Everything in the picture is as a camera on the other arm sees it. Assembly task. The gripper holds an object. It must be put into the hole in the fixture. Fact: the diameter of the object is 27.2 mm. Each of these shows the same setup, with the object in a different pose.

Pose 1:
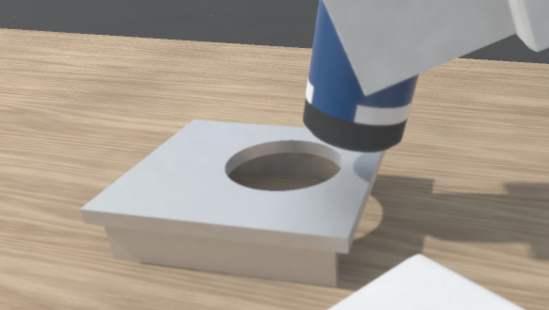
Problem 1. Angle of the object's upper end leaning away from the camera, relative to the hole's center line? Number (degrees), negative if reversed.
-1
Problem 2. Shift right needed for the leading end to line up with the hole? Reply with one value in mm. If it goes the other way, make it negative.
-18.9
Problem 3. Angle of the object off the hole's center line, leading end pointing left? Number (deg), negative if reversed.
+11
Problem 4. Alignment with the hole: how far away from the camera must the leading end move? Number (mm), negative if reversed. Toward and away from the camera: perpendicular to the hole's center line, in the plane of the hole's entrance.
+3.0
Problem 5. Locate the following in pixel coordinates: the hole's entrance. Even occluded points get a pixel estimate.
[284, 163]

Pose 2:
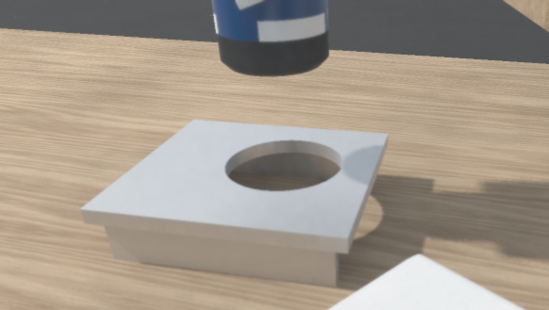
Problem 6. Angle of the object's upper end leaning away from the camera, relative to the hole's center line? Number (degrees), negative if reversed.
0
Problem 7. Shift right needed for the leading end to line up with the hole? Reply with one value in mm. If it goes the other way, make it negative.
0.0
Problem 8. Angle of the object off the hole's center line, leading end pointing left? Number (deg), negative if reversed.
0
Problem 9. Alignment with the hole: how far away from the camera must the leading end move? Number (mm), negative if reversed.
0.0
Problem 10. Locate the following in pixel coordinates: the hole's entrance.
[284, 163]

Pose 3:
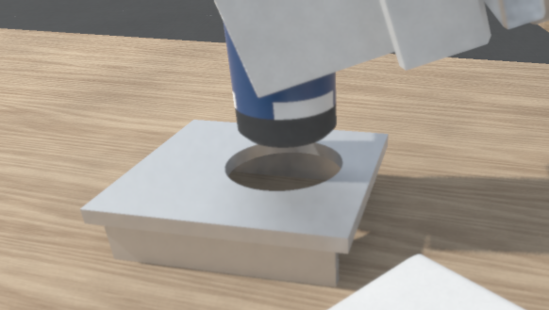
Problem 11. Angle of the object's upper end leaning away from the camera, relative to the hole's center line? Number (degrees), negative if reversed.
0
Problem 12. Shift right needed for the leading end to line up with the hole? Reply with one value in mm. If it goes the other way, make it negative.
-1.7
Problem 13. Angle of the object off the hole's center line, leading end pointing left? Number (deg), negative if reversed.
0
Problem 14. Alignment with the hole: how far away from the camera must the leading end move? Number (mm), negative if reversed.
-2.5
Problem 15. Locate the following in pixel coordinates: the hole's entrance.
[284, 163]

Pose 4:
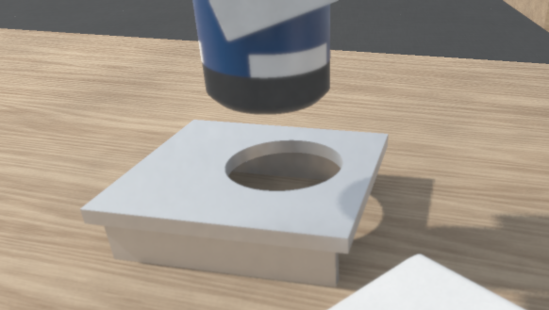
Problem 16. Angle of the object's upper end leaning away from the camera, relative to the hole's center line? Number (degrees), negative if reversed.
-3
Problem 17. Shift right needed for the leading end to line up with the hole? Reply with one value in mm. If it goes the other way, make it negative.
+2.1
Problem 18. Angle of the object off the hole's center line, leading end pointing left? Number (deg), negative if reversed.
+1
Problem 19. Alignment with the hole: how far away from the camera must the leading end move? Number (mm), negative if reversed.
+19.4
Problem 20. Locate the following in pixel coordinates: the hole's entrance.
[284, 163]

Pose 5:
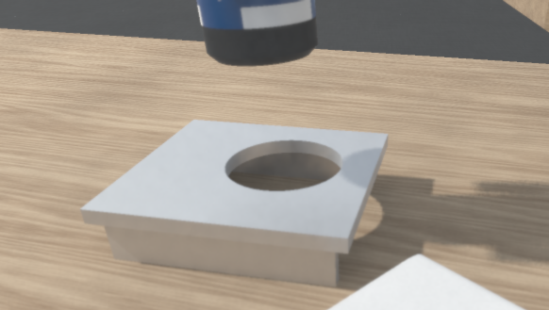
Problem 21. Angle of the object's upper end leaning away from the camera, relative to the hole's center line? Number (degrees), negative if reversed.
+3
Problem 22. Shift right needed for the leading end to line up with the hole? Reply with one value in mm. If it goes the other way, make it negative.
+2.7
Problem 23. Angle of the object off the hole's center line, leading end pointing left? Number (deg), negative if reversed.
-2
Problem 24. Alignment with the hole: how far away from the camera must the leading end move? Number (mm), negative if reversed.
+1.7
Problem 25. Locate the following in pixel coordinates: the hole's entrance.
[284, 163]

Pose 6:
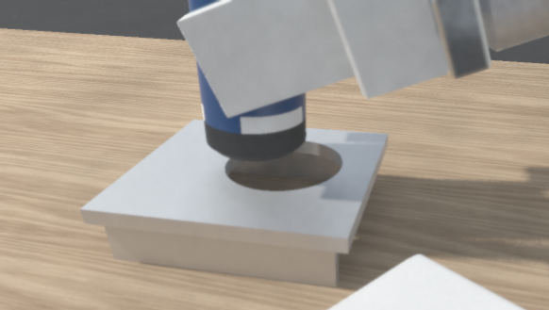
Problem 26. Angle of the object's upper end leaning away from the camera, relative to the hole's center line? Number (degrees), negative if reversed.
-1
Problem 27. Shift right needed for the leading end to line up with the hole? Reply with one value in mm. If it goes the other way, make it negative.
+6.9
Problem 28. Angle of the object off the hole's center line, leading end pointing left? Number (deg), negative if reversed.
+2
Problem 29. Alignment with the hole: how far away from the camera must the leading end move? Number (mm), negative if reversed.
-2.1
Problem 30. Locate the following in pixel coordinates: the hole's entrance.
[284, 163]

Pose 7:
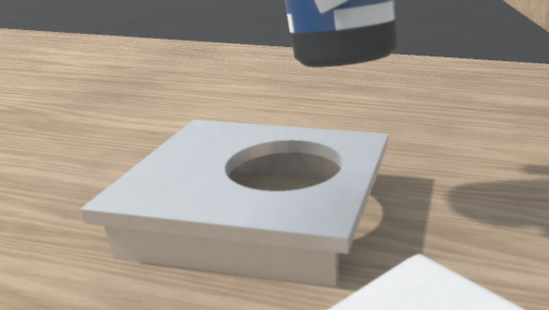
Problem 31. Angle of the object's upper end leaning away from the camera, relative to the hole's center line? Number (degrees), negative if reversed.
+8
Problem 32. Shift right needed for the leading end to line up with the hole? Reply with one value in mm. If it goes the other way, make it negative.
-18.3
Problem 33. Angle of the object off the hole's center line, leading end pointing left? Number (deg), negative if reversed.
-6
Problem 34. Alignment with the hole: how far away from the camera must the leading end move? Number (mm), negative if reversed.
-4.5
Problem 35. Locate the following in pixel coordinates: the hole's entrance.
[284, 163]

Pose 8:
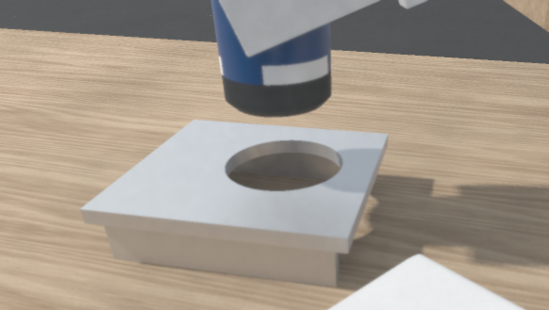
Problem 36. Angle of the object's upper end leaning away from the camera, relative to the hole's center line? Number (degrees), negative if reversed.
0
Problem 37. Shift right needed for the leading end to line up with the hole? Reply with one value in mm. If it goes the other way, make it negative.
-0.1
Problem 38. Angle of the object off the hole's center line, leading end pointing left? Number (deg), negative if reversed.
0
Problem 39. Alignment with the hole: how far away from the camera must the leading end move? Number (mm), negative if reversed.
+2.8
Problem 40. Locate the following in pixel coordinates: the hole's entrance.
[284, 163]
